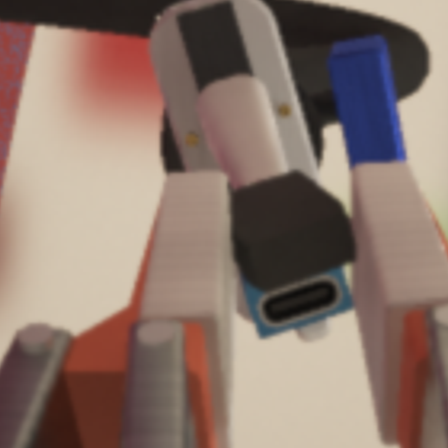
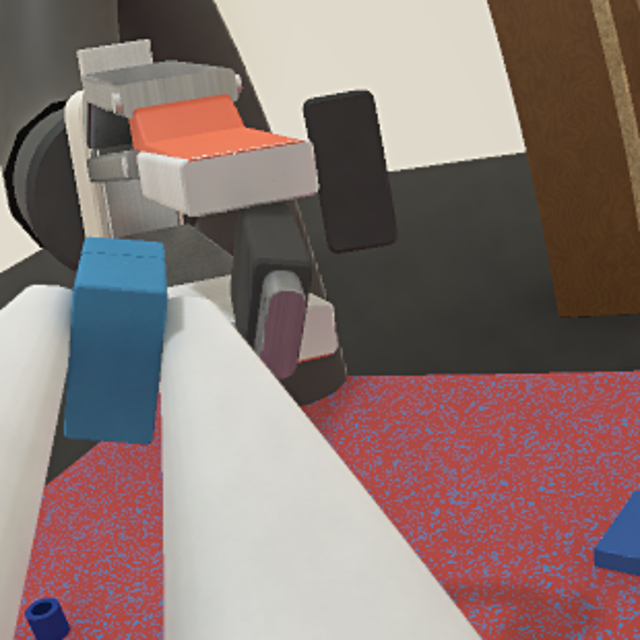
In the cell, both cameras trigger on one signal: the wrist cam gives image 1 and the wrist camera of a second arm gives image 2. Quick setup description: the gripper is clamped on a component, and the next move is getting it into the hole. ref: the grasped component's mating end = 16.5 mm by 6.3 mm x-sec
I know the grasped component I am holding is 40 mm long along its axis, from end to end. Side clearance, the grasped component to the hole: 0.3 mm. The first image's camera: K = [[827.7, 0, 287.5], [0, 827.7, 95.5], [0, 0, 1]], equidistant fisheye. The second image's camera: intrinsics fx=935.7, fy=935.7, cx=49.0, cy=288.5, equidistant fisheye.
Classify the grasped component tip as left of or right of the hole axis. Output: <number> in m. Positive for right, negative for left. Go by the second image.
0.0251
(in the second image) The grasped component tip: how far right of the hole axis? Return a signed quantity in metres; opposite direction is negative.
0.0251
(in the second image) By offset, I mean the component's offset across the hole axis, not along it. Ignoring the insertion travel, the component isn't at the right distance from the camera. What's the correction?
Bring it closer to the camera.
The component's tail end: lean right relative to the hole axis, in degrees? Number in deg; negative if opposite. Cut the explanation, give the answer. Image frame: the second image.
1
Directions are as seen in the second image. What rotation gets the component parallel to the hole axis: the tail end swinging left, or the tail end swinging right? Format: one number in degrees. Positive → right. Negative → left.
-1
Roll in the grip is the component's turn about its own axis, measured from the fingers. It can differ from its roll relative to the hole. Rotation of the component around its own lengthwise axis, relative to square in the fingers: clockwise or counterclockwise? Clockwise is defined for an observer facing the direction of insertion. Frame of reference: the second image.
Counterclockwise
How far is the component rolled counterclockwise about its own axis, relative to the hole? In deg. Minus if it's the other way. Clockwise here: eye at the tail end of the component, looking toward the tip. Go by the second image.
-1
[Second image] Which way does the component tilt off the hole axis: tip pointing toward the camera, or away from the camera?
Away
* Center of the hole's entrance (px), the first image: [300, 301]
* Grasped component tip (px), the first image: [253, 197]
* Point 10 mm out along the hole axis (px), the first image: [307, 319]
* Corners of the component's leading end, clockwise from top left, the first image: [211, 196], [285, 171], [293, 199], [220, 223]
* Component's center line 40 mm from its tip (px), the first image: [304, 252]
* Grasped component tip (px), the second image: [282, 335]
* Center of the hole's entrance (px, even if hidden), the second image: [119, 308]
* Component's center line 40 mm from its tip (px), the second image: [257, 241]
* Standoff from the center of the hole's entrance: 0.0018 m
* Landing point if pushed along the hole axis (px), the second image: [284, 339]
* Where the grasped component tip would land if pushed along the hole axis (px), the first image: [252, 195]
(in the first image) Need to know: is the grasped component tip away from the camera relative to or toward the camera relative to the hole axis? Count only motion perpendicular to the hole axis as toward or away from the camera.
Toward
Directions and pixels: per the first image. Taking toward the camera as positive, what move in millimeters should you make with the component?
-26.9 mm
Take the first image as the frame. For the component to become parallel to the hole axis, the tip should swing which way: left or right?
Right
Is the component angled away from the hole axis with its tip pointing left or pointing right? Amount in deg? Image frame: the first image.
Left, 7°
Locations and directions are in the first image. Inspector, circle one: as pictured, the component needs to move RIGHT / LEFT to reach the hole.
Right
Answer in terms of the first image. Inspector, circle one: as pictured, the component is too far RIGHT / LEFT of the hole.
Left
